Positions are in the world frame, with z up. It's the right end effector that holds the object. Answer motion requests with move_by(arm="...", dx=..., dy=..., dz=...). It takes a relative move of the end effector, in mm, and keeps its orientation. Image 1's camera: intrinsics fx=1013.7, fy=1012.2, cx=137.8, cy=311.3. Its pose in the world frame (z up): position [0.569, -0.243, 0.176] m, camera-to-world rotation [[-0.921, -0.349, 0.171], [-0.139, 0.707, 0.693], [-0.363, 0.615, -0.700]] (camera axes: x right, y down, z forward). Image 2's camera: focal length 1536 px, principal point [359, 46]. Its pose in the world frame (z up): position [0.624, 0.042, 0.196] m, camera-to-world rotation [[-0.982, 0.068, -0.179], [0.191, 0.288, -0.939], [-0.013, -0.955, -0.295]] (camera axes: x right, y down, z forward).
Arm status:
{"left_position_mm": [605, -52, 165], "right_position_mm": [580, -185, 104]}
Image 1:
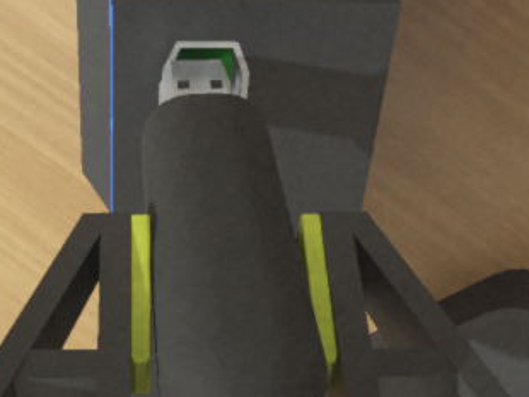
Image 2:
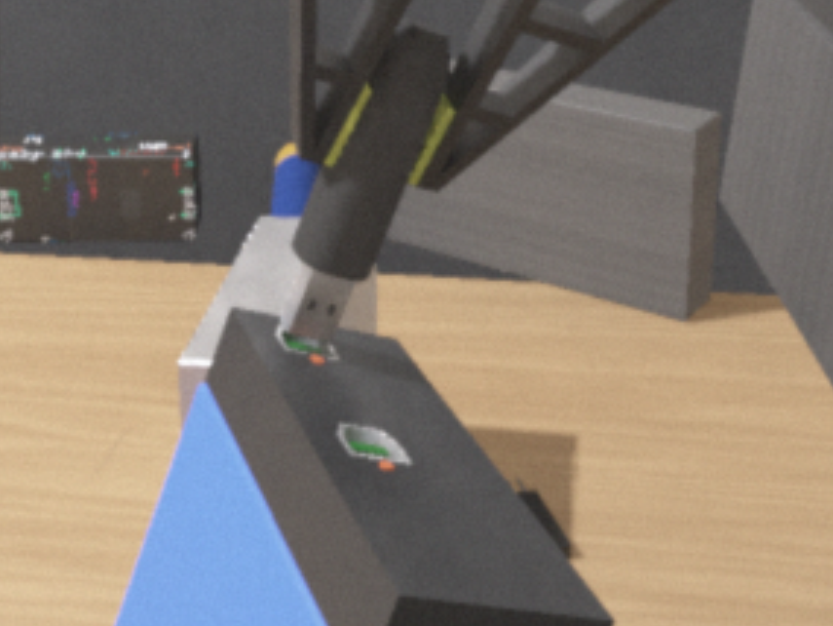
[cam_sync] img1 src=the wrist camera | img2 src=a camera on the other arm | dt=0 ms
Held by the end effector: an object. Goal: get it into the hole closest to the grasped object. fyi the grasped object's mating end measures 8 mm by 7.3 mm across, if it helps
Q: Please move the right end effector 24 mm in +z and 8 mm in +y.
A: move_by(arm="right", dx=0, dy=8, dz=24)

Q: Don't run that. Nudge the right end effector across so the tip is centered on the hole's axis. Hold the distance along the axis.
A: move_by(arm="right", dx=-1, dy=0, dz=0)
